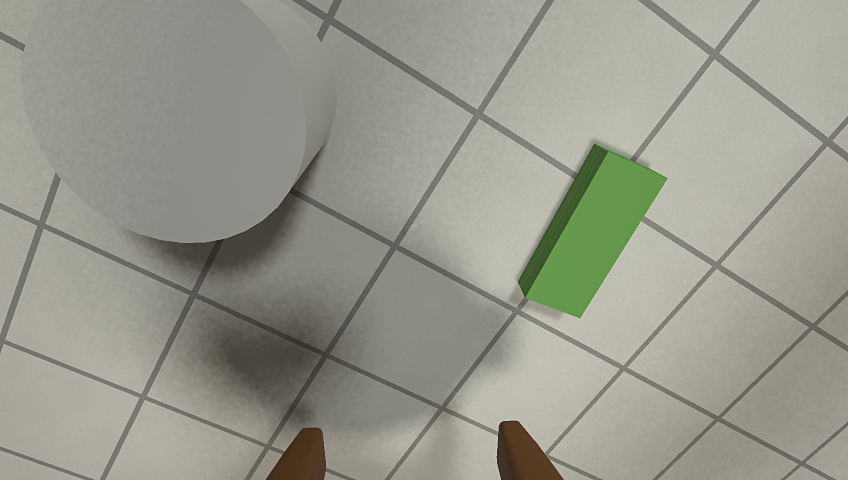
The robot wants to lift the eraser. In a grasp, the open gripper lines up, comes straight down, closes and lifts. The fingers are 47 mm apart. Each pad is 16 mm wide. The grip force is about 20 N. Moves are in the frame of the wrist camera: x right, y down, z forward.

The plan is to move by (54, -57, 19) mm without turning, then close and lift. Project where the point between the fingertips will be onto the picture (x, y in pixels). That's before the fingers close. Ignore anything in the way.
(588, 234)

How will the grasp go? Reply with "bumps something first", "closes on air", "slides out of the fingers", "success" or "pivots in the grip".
success
